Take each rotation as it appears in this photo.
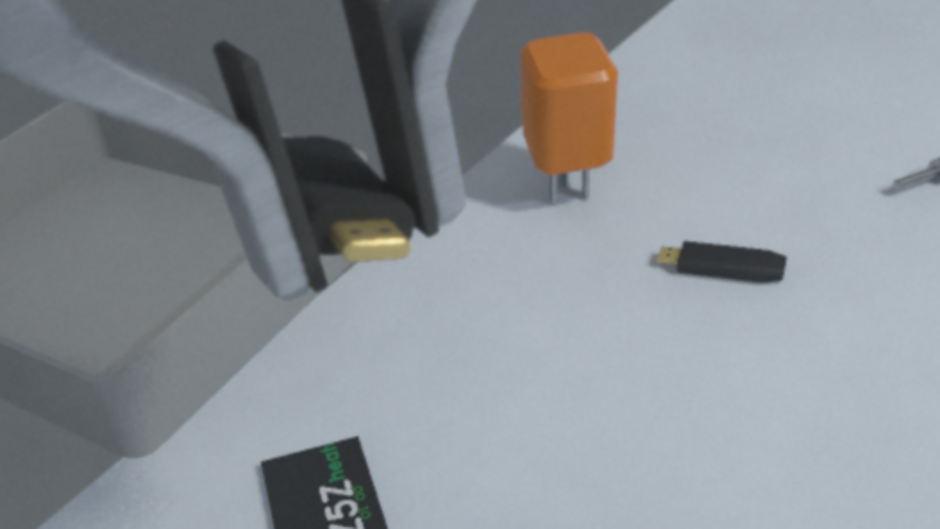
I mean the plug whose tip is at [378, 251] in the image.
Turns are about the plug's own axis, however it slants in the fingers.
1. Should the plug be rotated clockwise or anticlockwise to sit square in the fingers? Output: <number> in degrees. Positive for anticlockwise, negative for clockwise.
19
